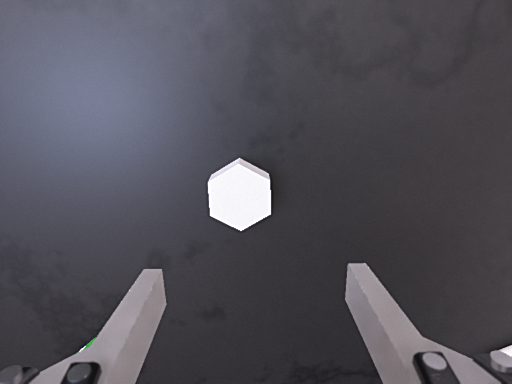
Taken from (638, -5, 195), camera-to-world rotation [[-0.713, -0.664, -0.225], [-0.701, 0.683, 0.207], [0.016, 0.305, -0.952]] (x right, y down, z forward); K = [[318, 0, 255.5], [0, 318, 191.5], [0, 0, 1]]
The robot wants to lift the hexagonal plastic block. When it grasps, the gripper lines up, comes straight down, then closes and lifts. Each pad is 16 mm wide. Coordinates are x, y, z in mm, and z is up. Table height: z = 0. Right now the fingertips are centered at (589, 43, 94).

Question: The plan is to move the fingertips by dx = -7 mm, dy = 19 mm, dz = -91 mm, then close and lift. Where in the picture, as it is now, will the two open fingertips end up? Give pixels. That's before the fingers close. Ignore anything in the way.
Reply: (189, 230) and (291, 227)

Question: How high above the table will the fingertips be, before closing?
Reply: 4 mm

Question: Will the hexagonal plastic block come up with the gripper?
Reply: No

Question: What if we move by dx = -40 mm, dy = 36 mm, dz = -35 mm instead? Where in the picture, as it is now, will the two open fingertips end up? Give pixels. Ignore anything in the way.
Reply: (196, 336) and (324, 332)

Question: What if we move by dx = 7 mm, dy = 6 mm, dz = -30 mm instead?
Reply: (160, 247) and (307, 243)
